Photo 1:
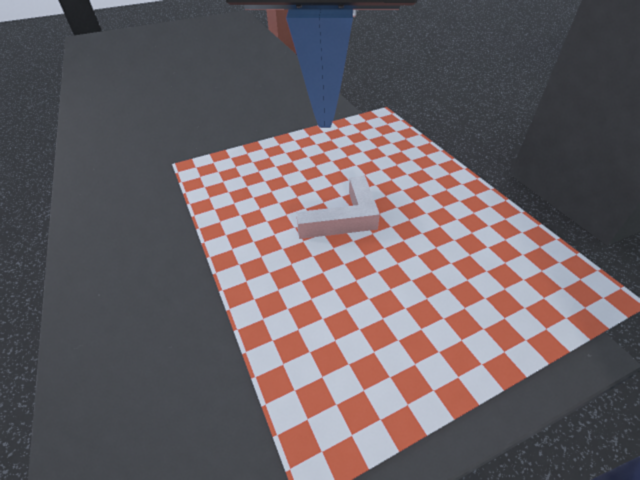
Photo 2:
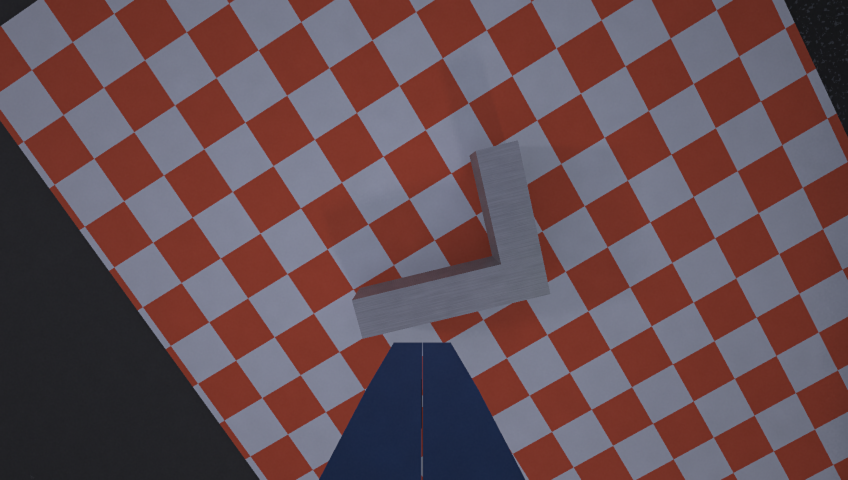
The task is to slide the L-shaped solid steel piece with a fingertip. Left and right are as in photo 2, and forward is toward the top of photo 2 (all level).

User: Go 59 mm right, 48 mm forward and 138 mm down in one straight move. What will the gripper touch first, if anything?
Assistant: The L-shaped solid steel piece
